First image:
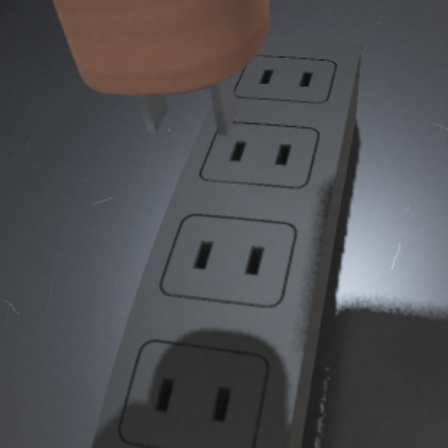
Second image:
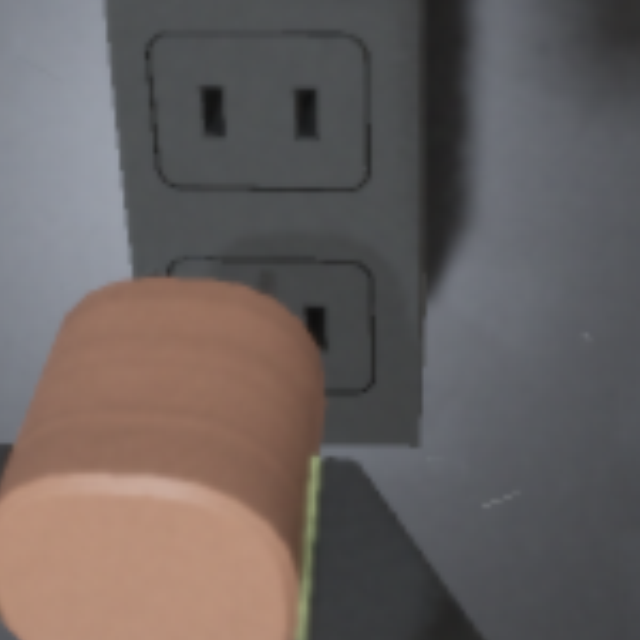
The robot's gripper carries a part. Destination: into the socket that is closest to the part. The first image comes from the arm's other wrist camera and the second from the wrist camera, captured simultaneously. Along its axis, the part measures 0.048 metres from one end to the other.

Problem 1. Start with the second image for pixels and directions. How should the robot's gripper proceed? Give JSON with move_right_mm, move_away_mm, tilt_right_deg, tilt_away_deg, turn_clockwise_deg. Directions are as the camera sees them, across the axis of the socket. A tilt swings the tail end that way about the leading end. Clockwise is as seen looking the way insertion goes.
{"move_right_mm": -0.1, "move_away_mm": -0.4, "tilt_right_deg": 0, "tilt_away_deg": 0, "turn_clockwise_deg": 0}
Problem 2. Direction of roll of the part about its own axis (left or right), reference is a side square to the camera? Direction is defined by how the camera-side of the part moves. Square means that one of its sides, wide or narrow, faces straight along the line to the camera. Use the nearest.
Left
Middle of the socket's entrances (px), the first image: [228, 257]
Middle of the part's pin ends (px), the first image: [192, 123]
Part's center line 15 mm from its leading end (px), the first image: [176, 52]
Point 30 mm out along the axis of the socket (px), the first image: [205, 170]
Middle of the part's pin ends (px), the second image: [212, 291]
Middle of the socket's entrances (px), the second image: [259, 113]
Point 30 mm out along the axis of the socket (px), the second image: [228, 229]
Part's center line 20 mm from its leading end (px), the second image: [184, 402]
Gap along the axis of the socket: 42.6 mm
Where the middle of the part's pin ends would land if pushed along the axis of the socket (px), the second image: [259, 116]
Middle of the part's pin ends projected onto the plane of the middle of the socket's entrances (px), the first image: [228, 259]
